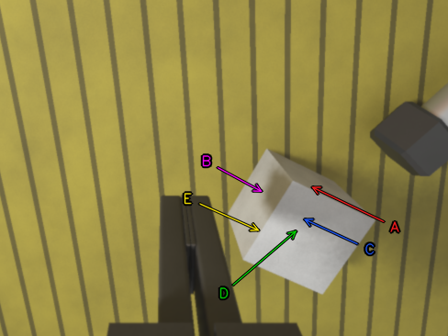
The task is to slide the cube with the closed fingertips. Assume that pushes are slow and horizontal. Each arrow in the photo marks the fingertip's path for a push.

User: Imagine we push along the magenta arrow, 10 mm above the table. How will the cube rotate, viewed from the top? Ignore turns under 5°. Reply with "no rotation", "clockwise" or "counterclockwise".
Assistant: no rotation

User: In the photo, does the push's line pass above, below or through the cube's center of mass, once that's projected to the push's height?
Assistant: Through it

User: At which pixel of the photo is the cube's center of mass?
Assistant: (292, 216)

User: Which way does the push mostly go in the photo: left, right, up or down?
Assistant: right
